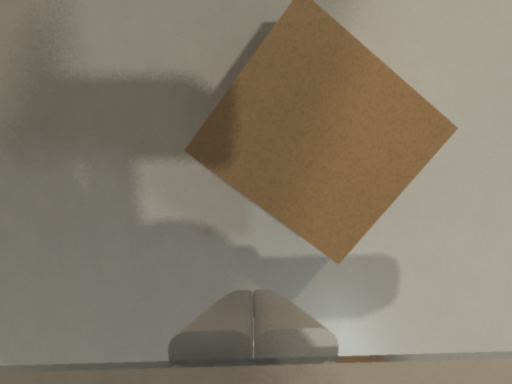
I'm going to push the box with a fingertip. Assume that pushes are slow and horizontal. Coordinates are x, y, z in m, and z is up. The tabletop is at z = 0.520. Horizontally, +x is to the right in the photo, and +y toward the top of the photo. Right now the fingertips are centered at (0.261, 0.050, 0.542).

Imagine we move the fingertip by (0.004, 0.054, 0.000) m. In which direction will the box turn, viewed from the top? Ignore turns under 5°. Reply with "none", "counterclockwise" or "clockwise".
clockwise

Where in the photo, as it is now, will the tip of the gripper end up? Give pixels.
(263, 151)

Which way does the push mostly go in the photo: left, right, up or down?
up

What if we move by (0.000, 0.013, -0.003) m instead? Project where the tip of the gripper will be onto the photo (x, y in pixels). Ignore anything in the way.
(251, 260)

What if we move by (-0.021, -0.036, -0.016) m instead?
(204, 353)

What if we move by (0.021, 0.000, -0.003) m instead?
(306, 292)
